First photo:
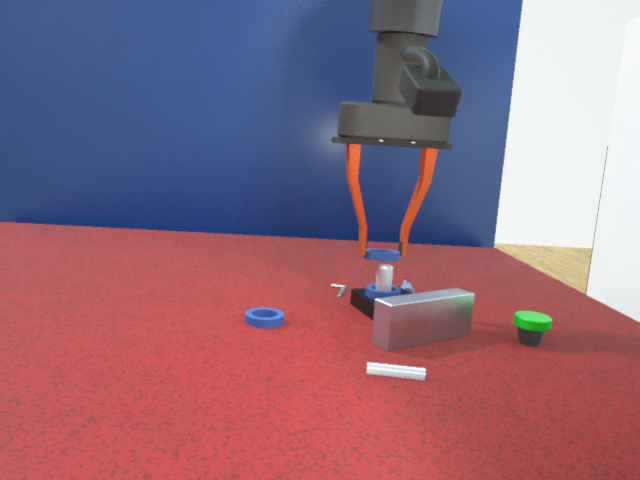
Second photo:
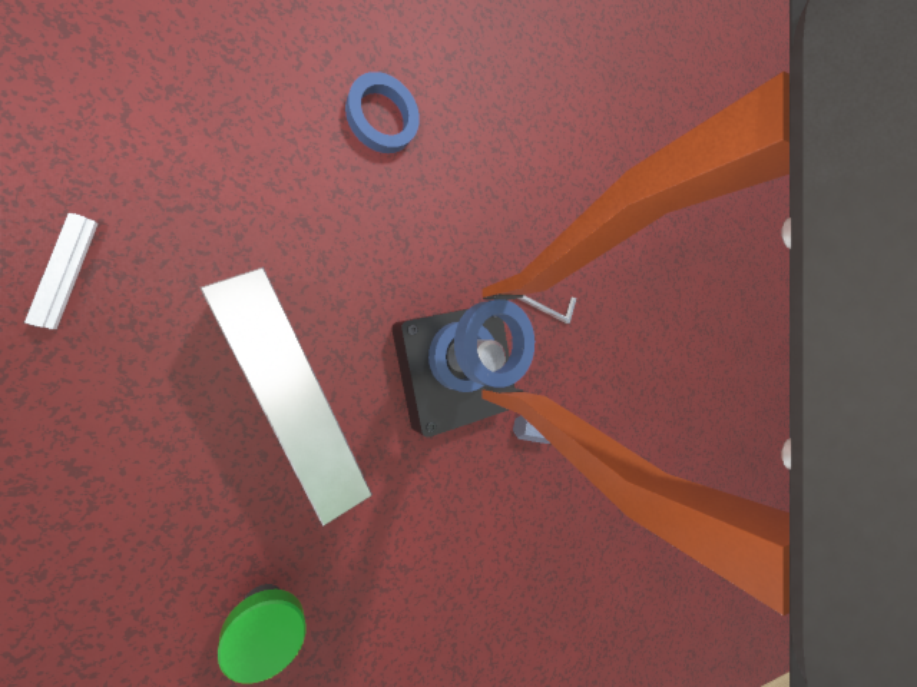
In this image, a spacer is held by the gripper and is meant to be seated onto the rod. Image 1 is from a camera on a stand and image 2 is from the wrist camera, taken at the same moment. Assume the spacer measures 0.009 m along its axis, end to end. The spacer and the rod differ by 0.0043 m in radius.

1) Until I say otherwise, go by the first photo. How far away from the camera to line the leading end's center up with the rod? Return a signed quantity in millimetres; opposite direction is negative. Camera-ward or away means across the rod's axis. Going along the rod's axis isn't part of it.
9
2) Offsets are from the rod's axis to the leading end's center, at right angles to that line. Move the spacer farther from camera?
Yes
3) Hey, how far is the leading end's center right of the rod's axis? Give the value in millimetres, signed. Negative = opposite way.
-5
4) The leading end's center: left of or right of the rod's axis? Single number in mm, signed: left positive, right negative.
5
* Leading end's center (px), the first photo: (381, 258)
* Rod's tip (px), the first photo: (385, 265)
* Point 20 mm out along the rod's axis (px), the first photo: (386, 247)
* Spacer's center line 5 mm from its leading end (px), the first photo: (381, 254)
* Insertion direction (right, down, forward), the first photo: [-0.06, 0.98, 0.17]
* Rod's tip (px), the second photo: (493, 358)
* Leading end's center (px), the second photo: (490, 343)
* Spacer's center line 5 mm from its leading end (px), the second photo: (496, 343)
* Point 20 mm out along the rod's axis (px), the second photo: (516, 359)
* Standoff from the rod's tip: 9 mm
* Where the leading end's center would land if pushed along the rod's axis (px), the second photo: (480, 343)
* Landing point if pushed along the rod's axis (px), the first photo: (380, 266)
